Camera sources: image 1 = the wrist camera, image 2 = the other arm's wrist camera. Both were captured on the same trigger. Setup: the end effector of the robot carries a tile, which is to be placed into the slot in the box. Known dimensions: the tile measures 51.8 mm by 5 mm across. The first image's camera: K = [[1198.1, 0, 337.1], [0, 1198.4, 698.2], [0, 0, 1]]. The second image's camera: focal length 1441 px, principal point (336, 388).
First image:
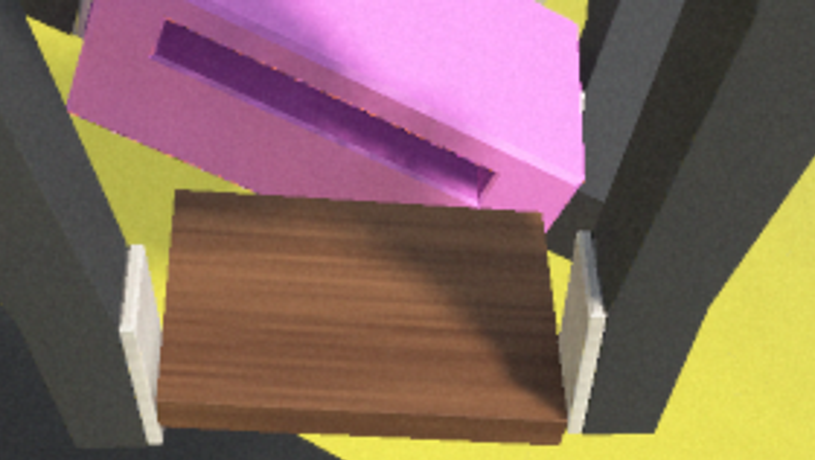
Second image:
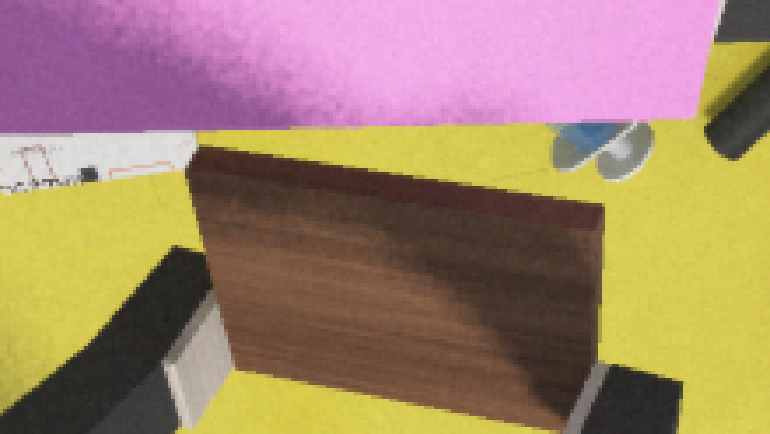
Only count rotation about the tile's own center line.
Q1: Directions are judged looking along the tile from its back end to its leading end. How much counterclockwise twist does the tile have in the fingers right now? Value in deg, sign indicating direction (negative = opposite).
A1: -6
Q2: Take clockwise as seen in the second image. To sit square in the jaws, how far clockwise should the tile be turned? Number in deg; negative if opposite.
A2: 6
